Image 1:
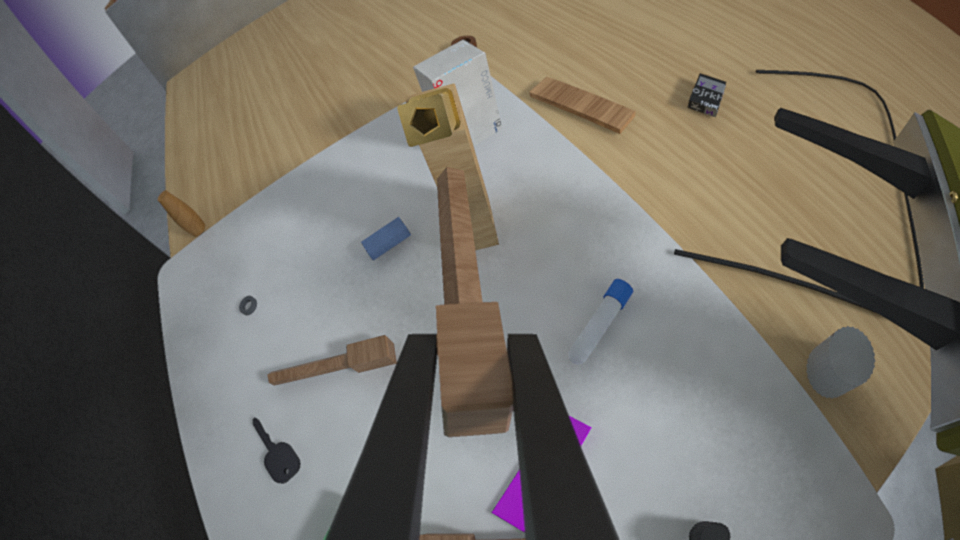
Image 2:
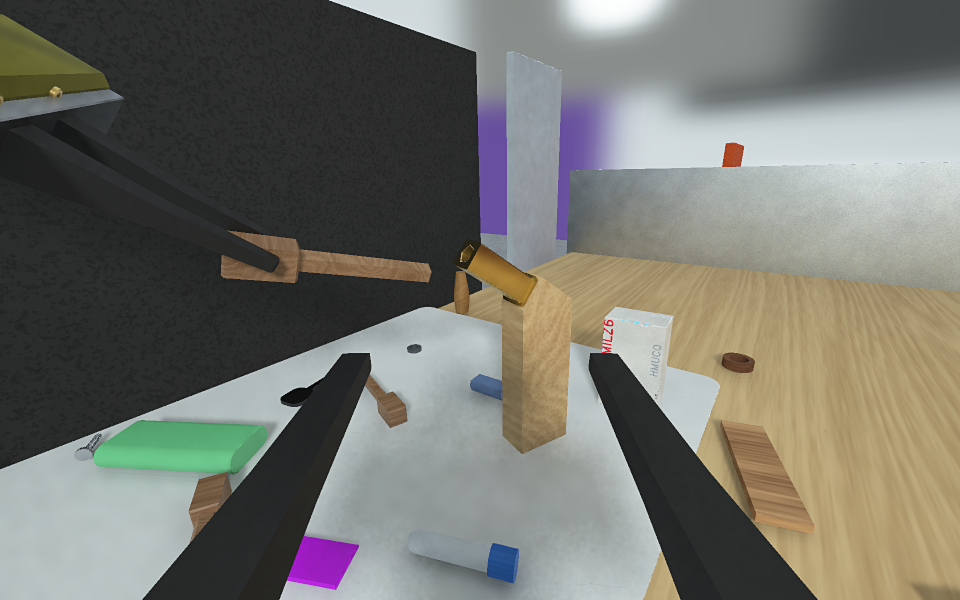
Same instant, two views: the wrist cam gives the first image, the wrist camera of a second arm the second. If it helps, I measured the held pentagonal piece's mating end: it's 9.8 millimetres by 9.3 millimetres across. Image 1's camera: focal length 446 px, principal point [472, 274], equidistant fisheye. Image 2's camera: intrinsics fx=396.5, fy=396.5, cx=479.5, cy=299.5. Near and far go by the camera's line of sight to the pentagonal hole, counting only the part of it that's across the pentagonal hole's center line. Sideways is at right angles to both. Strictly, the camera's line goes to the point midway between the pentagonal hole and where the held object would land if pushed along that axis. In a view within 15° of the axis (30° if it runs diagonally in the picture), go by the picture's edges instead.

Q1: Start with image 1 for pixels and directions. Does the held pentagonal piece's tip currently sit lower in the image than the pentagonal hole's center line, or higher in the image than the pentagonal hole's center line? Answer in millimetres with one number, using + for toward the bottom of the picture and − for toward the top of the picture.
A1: 18
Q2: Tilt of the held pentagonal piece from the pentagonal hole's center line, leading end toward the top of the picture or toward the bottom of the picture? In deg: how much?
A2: up, 21°
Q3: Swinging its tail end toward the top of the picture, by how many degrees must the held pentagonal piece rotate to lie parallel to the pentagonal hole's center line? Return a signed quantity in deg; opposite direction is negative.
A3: 21
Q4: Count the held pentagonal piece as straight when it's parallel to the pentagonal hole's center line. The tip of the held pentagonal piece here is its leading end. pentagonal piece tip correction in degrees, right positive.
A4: 5
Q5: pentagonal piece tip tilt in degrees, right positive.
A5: -5
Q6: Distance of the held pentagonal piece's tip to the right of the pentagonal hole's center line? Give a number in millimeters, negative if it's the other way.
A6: 11
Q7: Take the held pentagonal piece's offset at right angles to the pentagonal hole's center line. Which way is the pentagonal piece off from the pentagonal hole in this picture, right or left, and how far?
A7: Right, 11 mm
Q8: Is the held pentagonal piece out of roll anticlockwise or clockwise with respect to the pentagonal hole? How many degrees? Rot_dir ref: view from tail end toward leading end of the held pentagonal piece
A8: clockwise, 15°
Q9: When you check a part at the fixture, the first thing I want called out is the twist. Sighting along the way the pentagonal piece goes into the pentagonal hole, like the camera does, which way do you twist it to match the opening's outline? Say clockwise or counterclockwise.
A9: counterclockwise
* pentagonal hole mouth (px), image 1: [424, 120]
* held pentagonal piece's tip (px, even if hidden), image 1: [451, 177]
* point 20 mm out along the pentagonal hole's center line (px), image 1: [418, 125]
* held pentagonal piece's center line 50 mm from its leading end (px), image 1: [462, 282]
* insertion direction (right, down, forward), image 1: [0.00, -0.41, 0.91]
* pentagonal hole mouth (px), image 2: [466, 253]
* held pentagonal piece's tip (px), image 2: [427, 273]
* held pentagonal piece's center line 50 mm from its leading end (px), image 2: [327, 263]
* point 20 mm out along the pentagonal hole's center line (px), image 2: [439, 235]
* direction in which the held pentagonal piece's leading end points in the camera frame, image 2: [0.84, 0.05, 0.54]
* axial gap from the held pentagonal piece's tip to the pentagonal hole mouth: 18 mm
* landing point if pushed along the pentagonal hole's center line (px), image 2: [453, 288]
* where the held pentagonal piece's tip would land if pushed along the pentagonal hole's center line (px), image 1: [453, 168]
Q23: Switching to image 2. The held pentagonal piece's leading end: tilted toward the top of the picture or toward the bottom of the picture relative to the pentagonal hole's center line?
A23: up
